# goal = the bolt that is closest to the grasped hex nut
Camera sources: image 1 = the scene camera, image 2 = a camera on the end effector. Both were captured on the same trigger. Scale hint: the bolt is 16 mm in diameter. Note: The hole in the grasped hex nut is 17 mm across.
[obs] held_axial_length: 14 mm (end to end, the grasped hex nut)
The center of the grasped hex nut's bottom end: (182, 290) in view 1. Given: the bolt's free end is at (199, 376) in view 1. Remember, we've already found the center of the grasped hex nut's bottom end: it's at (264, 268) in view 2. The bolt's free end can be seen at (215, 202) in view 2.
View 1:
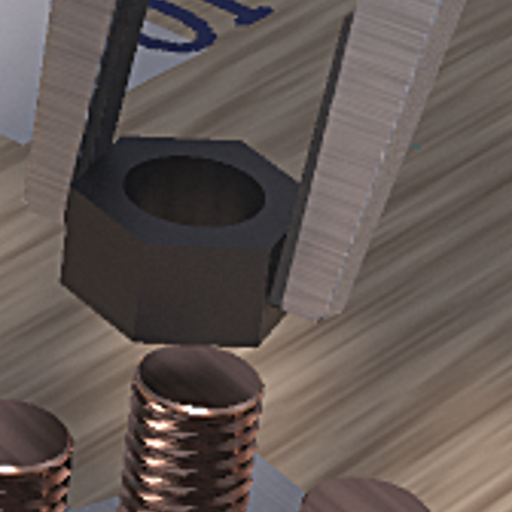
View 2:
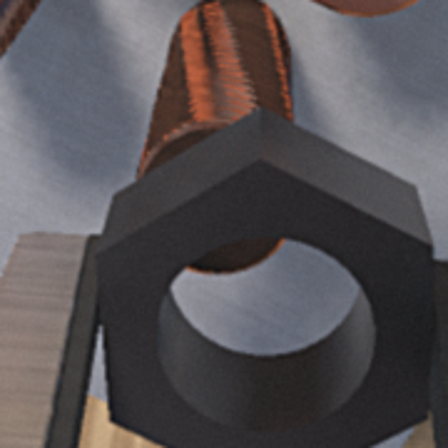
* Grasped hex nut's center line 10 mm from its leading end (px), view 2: (264, 318)

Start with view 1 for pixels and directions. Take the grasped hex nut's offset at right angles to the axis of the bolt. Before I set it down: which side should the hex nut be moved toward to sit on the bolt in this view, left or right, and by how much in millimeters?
Right, 3.2 millimeters
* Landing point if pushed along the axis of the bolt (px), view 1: (174, 353)

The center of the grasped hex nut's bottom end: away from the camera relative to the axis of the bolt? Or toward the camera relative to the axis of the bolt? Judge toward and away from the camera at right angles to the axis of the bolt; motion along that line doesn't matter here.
Away

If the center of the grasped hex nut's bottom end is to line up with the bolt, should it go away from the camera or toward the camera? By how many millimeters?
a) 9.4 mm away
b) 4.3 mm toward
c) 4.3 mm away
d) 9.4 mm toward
b
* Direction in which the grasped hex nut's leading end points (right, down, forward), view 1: [-0.07, 0.92, 0.40]
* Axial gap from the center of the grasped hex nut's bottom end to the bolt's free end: 8.9 mm
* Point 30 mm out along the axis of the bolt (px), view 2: (201, 349)
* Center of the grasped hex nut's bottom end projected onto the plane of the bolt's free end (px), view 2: (264, 230)
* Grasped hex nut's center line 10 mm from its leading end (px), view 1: (191, 217)

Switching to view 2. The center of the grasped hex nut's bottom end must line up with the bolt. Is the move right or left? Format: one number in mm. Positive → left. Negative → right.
4.7

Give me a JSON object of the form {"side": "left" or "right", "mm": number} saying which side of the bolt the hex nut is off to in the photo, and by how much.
{"side": "right", "mm": 4.7}
